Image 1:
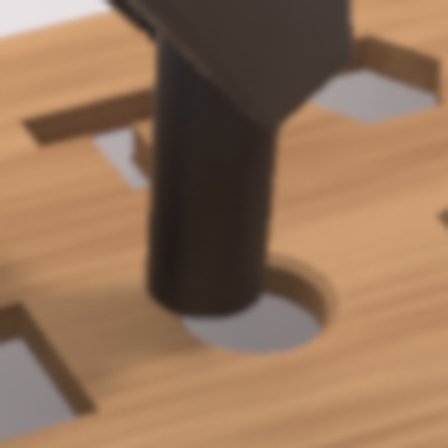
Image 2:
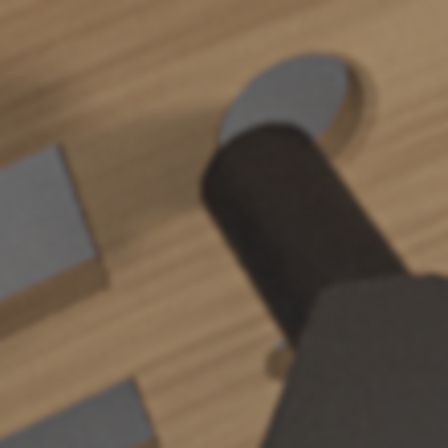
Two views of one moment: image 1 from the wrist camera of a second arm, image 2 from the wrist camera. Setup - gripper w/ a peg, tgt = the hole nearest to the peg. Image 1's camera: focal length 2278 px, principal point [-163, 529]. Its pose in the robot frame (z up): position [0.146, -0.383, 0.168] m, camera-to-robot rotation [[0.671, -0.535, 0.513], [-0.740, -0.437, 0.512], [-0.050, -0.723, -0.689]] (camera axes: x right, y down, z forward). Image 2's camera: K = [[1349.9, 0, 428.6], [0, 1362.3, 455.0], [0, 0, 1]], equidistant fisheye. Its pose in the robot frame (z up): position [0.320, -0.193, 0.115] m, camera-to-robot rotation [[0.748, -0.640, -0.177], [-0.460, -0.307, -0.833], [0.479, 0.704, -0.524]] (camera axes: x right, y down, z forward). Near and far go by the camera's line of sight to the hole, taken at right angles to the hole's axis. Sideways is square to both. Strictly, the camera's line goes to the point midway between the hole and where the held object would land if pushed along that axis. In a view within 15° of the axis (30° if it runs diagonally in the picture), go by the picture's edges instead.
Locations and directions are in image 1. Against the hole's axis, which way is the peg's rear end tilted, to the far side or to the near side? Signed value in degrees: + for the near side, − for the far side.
0
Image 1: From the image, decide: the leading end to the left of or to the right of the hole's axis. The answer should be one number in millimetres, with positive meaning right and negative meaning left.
-5.1
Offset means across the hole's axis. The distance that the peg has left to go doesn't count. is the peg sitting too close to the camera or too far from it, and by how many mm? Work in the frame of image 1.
too close to the camera, 3.0 mm
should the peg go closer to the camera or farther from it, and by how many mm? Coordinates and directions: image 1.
farther from the camera, 3.0 mm
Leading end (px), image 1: [204, 282]
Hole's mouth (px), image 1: [253, 300]
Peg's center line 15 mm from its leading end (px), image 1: [213, 160]
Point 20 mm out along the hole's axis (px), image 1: [269, 137]
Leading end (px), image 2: [259, 175]
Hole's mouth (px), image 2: [298, 127]
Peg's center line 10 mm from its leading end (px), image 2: [303, 241]
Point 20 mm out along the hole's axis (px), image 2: [394, 256]
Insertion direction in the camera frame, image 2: [-0.48, -0.70, 0.52]
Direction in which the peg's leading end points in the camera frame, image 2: [-0.47, -0.71, 0.53]
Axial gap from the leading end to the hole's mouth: 4.1 mm
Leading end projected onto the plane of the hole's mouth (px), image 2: [242, 150]
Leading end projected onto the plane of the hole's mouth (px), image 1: [202, 314]
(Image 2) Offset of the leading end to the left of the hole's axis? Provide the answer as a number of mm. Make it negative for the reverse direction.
5.6
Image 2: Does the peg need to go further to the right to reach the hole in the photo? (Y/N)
Y
